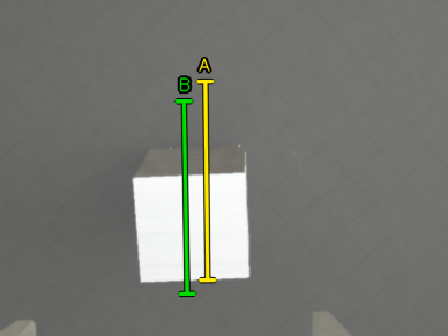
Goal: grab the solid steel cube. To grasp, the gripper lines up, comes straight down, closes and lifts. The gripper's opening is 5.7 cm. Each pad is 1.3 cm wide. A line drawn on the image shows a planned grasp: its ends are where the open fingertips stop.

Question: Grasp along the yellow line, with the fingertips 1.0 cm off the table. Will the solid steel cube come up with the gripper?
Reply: Yes
